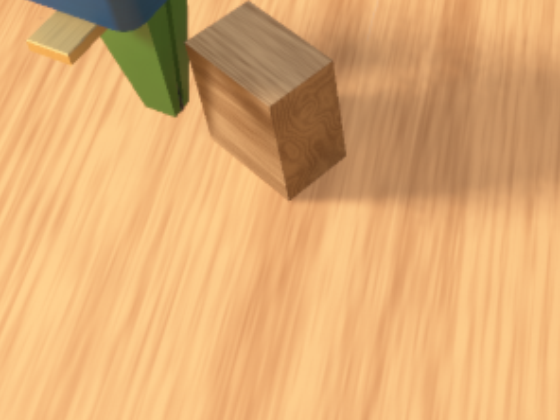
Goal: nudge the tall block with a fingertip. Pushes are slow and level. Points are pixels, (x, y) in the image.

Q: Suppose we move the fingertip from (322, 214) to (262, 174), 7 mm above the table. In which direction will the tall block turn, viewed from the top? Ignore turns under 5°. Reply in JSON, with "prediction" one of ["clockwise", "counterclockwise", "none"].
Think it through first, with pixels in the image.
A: In the image, it goes mostly left.
The center of mass is at (268, 101). Projected to the push's height, it's at (276, 136).
The push's line passes below the center of mass.
Pushing left, below the center of mass, turns it clockwise.
Answer: {"prediction": "clockwise"}
